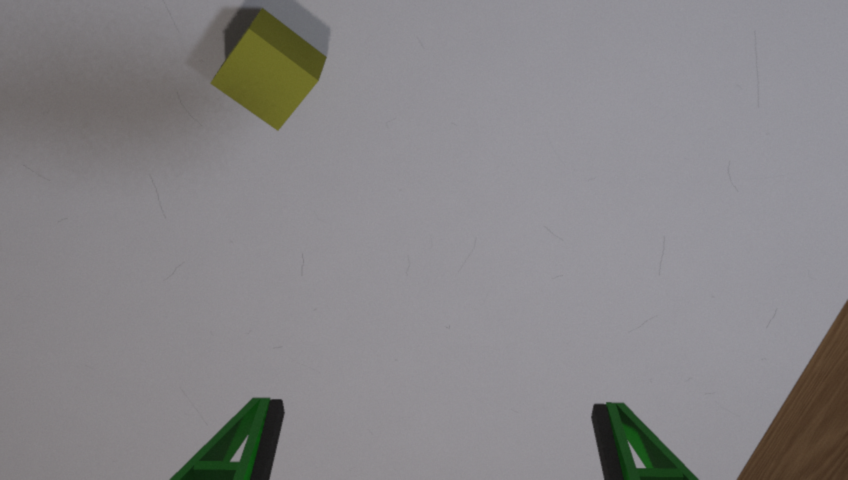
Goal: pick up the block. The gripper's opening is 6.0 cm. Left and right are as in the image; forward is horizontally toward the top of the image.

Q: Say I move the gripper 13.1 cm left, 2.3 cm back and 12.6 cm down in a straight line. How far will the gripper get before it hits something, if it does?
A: All the way
